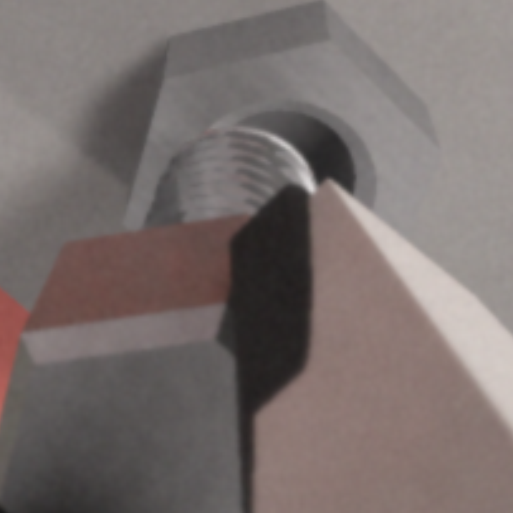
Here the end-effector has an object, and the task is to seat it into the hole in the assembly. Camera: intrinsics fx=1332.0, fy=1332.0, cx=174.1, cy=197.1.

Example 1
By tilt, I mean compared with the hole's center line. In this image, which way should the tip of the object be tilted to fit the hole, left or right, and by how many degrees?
Left, 7 degrees

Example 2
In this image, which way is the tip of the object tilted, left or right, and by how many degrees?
Right, 7 degrees

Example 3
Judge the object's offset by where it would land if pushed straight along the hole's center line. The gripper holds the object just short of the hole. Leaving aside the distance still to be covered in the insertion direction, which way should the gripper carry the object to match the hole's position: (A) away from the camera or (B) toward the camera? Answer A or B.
A

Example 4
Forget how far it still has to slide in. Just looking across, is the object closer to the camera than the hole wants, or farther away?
closer

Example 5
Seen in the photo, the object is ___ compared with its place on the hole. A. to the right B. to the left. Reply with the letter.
B

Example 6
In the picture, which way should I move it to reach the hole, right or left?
right

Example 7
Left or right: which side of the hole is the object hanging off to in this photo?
left
